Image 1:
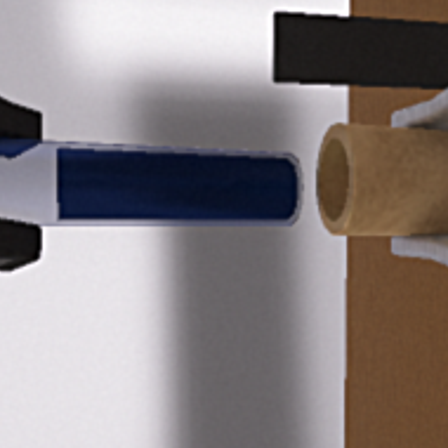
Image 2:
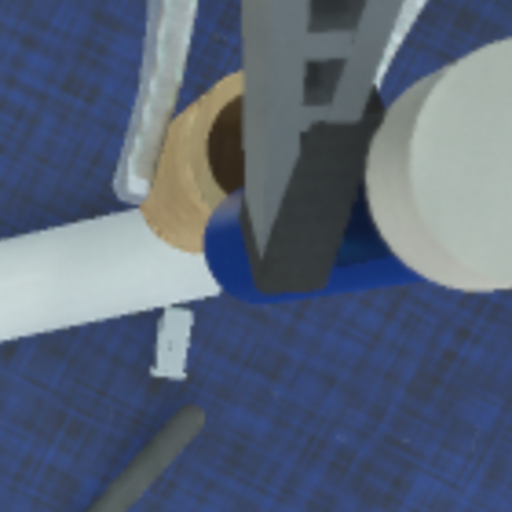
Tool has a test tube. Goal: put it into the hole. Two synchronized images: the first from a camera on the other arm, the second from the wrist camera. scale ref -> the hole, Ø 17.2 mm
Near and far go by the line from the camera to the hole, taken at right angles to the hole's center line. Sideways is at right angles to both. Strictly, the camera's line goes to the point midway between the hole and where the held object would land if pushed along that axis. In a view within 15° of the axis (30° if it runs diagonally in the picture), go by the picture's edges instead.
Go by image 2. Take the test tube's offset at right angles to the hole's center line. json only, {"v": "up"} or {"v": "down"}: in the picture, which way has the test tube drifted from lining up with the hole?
{"v": "down"}
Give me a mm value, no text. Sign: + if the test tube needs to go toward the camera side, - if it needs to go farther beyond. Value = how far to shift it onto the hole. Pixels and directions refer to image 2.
-7.3
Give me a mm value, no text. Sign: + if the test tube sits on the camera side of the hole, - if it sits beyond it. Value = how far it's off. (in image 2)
7.3
